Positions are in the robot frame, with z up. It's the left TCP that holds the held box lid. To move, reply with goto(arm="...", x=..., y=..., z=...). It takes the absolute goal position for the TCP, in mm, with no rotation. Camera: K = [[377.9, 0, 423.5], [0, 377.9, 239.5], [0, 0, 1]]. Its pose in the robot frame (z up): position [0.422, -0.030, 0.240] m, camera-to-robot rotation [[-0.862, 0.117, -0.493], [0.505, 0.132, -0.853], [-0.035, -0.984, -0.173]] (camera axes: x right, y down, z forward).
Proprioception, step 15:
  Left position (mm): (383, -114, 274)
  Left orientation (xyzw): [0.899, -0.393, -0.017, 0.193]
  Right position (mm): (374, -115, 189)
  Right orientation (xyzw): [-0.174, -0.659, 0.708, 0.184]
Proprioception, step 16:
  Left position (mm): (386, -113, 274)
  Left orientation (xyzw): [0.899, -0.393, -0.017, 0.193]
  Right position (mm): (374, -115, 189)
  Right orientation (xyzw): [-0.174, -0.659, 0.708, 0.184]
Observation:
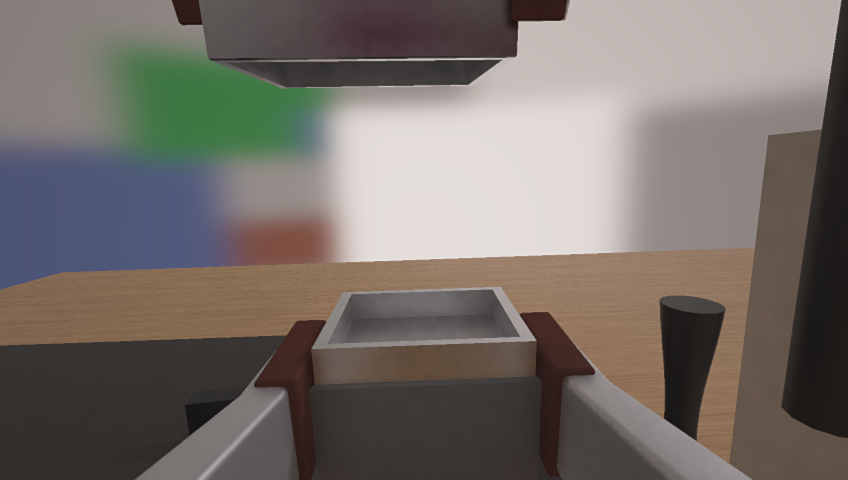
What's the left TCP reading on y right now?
-113
